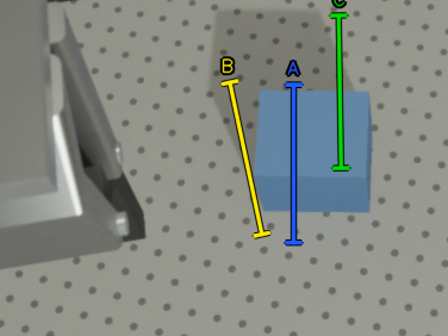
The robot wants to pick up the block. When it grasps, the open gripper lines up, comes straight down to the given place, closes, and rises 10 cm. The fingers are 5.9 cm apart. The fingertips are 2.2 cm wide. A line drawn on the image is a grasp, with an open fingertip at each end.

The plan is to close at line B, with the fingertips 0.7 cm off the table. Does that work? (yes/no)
no
